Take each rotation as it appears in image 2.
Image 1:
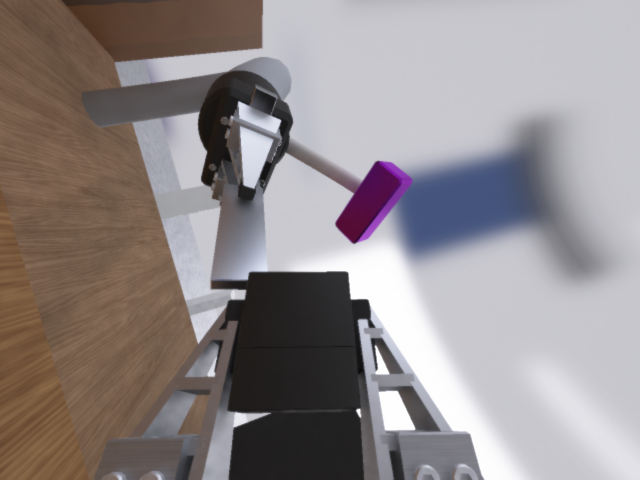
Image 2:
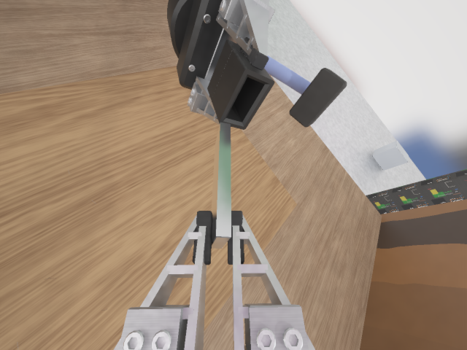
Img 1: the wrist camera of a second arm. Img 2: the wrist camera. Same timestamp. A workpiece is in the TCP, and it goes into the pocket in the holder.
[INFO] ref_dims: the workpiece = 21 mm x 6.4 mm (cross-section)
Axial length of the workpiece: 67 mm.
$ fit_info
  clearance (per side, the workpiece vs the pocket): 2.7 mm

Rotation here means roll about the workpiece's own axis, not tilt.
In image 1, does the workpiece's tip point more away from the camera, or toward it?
toward
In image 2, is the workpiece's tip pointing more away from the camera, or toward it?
away
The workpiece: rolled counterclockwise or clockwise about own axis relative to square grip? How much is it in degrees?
12.4° clockwise
